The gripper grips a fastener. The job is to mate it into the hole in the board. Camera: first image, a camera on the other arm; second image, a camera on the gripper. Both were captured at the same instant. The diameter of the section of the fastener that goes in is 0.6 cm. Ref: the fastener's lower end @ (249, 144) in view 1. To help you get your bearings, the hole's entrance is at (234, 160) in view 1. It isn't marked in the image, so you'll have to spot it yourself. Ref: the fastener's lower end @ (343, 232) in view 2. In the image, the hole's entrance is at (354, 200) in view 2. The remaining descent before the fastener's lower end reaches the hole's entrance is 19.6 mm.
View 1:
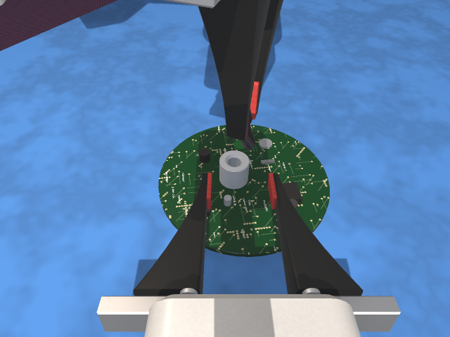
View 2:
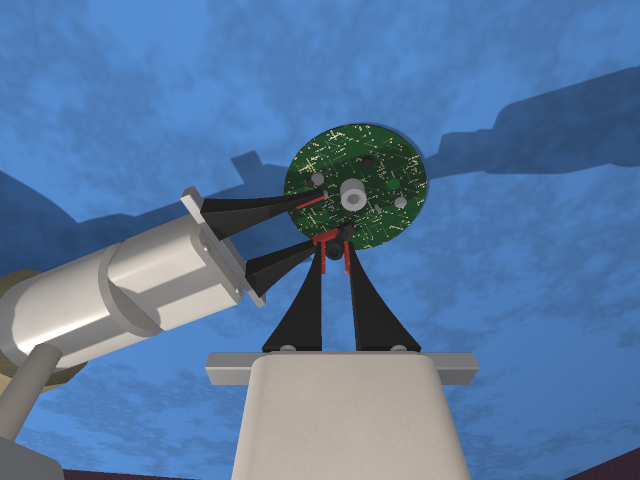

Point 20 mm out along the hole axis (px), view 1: (236, 129)
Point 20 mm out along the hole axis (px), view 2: (357, 220)
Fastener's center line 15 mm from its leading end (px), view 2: (337, 245)
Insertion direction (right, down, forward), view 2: [0.00, -0.61, 0.79]
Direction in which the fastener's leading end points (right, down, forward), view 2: [0.27, -0.44, 0.86]
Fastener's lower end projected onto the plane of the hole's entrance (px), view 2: (341, 212)
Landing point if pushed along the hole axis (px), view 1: (246, 174)

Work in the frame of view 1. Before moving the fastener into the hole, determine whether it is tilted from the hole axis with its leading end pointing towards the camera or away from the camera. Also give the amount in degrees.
Can't tell exactly from this view: somewhere between 5° towards and 22° away. A closer look or another angle would help.

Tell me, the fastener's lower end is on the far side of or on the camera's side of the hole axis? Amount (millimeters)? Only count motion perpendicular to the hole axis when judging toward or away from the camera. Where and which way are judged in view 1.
8.8 mm to the camera's side

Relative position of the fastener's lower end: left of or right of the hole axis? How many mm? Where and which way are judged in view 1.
6.2 mm right
